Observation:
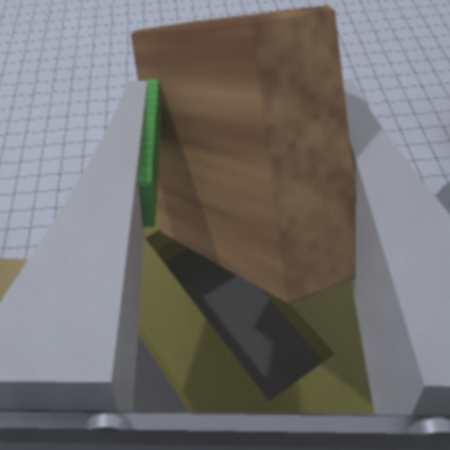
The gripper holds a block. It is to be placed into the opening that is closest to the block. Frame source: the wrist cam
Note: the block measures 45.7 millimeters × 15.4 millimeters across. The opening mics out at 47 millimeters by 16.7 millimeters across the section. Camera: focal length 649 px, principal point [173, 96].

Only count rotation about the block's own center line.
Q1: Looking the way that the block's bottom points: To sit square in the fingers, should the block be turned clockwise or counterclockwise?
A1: Clockwise
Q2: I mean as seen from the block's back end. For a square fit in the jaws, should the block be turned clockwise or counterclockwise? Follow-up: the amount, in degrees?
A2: 29 degrees clockwise
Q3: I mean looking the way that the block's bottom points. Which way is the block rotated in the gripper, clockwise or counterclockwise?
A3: Counterclockwise
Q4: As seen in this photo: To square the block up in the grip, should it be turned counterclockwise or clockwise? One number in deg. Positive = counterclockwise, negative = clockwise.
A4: -29
